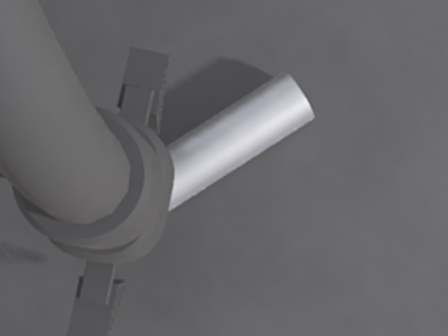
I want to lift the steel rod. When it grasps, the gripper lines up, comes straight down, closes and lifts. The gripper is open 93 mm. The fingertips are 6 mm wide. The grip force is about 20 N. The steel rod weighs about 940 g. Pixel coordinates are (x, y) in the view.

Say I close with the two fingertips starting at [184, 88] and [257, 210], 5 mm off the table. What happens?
It's held firmly, and lifts cleanly.
